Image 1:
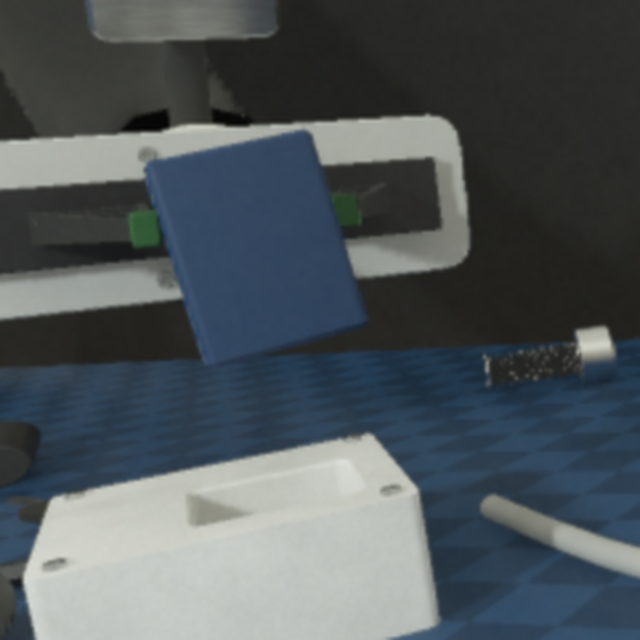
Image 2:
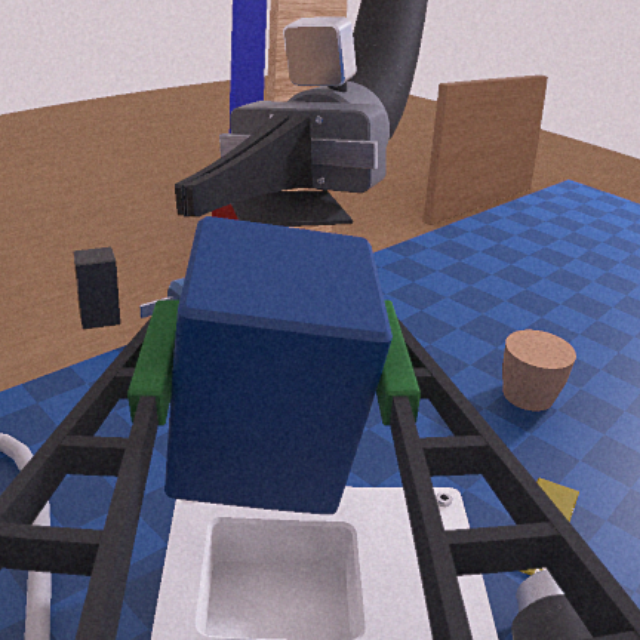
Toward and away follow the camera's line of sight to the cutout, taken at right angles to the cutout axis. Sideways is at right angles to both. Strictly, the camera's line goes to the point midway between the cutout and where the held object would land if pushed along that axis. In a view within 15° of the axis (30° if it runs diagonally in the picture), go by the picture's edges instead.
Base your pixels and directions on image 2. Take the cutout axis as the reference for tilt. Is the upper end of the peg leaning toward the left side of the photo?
No

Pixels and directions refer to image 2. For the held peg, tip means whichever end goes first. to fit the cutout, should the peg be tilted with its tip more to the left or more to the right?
right

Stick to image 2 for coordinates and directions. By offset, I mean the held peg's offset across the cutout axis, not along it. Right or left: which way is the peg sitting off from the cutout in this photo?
left

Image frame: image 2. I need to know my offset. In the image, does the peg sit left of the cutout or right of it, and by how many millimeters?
Left of it, 7.7 mm

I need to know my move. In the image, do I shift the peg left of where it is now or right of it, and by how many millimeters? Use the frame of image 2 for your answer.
Right of it, 7.7 mm

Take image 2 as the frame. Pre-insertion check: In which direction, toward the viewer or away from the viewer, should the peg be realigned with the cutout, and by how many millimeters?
Toward the viewer, 6.4 mm

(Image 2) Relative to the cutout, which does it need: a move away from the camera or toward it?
toward

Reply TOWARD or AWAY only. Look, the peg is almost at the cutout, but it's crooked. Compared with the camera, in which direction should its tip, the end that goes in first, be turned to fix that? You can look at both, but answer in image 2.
TOWARD
